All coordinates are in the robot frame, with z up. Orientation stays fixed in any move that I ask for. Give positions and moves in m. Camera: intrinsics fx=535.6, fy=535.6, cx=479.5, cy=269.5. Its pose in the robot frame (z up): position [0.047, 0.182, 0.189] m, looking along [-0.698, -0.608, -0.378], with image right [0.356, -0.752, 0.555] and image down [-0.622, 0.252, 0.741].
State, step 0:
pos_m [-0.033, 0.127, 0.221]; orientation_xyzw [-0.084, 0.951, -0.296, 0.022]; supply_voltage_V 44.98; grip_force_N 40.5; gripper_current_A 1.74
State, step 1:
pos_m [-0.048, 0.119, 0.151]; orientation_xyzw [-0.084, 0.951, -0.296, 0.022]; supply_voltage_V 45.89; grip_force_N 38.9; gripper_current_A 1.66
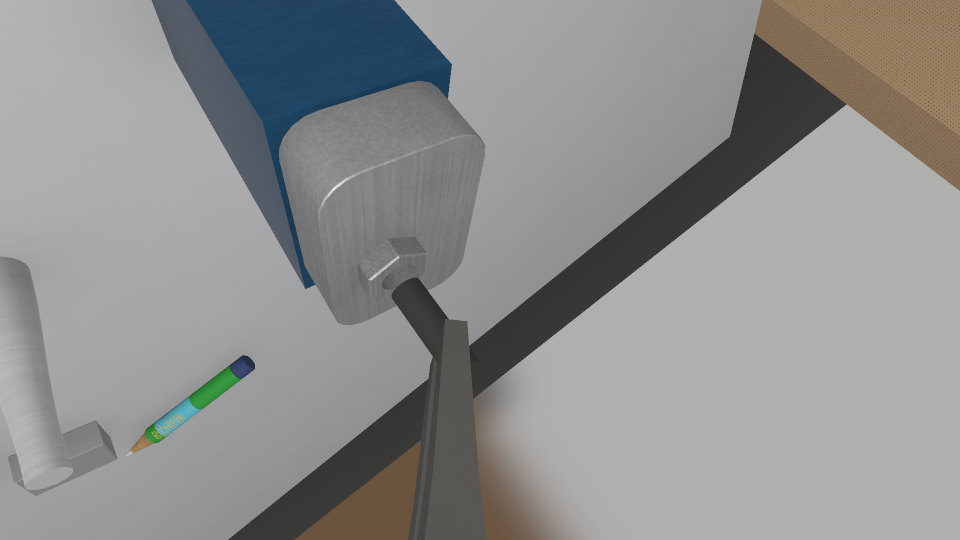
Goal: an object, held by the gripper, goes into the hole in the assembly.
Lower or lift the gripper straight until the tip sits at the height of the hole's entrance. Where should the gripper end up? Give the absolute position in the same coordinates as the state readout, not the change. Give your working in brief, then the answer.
Now at [-0.048, 0.119, 0.151]
Move by [0.000, 0.000, -0.003]
x: -0.048 + 0.000 = -0.048
y: 0.119 + 0.000 = 0.119
z: 0.151 - 0.003 = 0.148
Final answer: [-0.048, 0.119, 0.148]
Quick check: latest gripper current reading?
1.66 A
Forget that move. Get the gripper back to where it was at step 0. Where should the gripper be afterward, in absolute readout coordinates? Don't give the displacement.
[-0.033, 0.127, 0.221]
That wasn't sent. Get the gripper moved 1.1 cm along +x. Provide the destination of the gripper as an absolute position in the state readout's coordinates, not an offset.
[-0.037, 0.119, 0.151]
